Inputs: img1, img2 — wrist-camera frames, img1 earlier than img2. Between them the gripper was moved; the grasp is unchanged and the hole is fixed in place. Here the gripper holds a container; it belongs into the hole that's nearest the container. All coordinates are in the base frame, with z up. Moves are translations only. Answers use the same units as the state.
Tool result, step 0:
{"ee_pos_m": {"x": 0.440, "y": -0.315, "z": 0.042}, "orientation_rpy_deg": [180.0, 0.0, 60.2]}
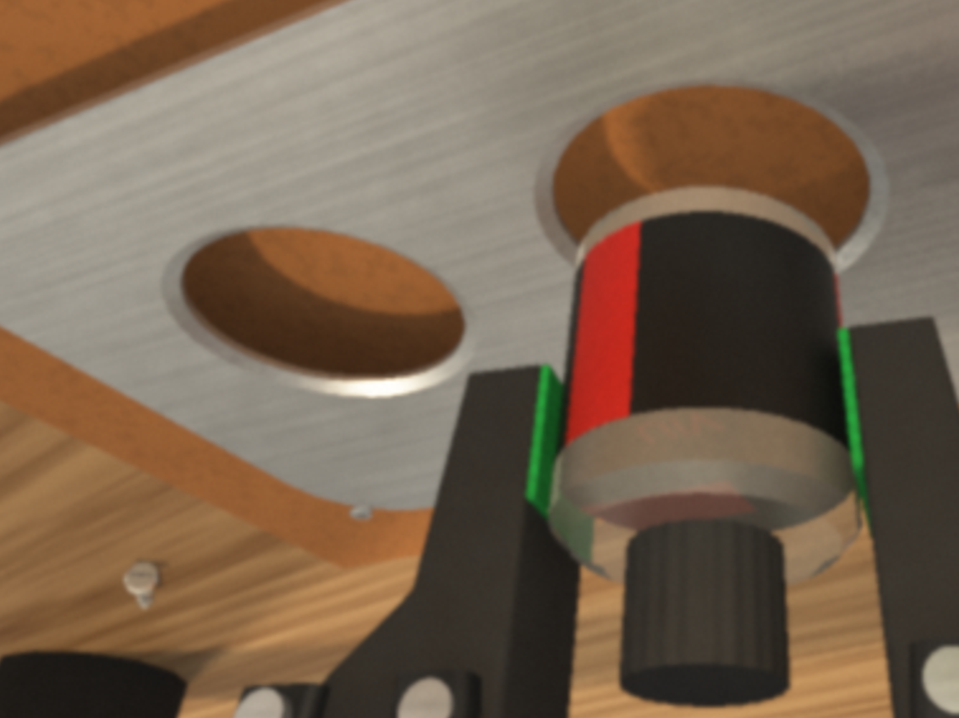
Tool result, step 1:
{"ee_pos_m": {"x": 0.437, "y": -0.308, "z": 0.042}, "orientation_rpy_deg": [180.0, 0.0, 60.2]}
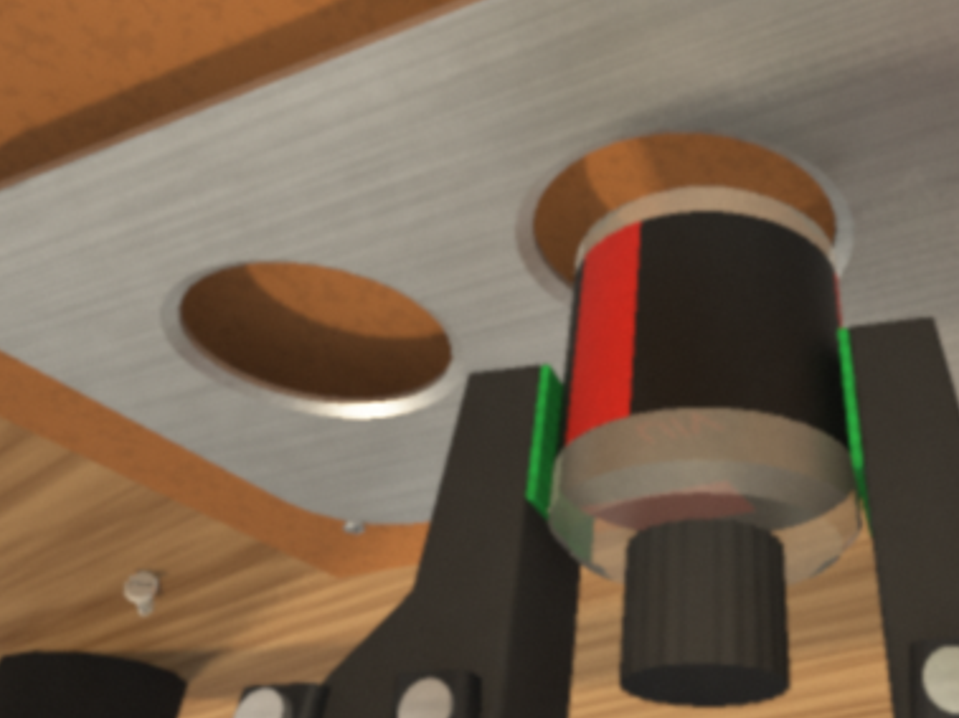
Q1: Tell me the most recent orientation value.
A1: [180.0, 0.0, 60.2]
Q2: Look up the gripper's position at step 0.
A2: {"x": 0.440, "y": -0.315, "z": 0.042}
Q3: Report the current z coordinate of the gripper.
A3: 0.042 m
